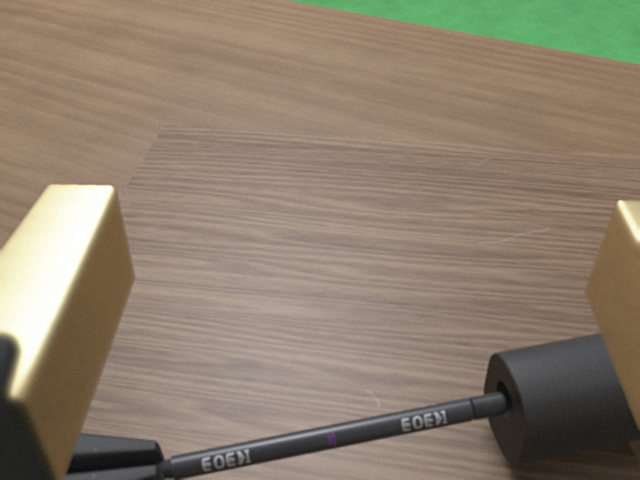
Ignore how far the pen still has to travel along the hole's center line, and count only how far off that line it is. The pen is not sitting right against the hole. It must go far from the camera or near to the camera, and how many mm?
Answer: Far from the camera, by 3.3 mm.
